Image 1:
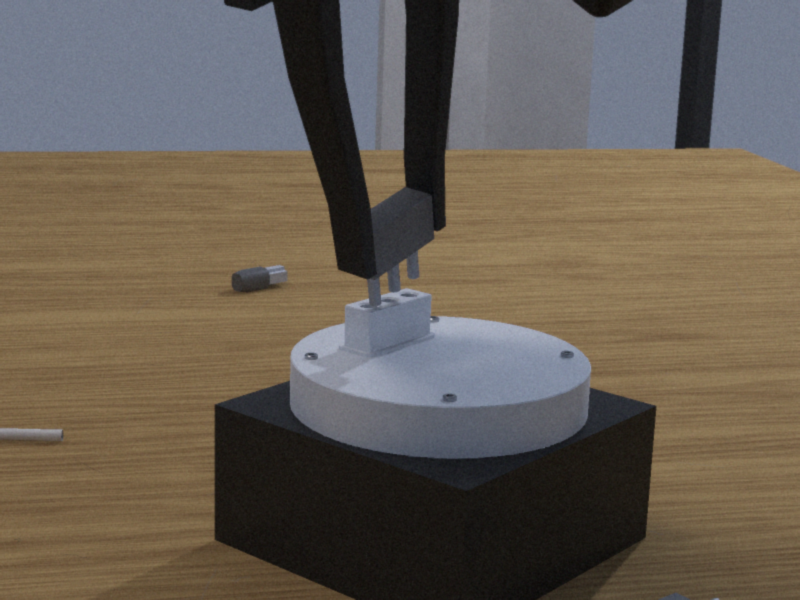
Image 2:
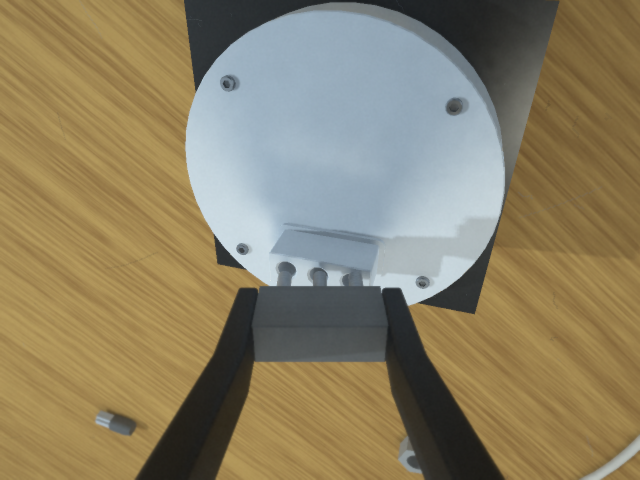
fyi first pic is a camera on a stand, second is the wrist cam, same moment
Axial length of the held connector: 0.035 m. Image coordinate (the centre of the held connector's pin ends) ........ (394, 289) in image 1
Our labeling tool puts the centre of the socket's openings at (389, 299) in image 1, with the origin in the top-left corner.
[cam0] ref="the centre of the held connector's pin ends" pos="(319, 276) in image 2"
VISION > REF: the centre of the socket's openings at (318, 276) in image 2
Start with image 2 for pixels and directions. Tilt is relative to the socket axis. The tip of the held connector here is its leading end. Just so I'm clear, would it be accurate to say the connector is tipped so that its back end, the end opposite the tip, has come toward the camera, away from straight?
Yes

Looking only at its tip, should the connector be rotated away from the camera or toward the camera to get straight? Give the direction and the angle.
Toward the camera, 11°

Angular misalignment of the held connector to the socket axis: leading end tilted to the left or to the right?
left

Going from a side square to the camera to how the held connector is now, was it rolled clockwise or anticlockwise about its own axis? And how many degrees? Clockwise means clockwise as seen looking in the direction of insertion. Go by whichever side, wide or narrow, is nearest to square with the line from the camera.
0 degrees

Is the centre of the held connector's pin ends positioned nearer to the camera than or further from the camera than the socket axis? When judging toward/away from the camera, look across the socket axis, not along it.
nearer

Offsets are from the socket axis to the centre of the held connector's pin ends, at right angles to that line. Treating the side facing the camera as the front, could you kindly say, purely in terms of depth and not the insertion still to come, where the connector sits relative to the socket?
In front of it

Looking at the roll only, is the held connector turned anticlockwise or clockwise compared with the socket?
anticlockwise

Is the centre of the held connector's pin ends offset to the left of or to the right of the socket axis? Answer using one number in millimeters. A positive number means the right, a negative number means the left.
+0.5

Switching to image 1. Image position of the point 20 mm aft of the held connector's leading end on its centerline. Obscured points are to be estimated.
(391, 244)

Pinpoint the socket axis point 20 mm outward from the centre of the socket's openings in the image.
(390, 249)

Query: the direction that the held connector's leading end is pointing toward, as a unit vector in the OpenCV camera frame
[0.07, 0.85, 0.52]

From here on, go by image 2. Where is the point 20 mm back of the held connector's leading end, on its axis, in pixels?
(319, 312)

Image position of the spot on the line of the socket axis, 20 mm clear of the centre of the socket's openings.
(301, 313)

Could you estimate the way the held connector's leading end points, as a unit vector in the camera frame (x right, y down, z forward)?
[0.00, -0.47, 0.88]

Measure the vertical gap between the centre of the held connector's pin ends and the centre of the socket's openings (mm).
5.3

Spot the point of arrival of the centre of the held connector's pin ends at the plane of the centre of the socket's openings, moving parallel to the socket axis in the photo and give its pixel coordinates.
(324, 267)

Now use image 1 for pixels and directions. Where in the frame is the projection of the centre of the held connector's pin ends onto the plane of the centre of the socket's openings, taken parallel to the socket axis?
(394, 302)

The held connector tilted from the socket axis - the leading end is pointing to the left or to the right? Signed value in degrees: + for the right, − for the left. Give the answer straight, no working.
+6

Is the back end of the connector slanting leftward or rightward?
It slants leftward.
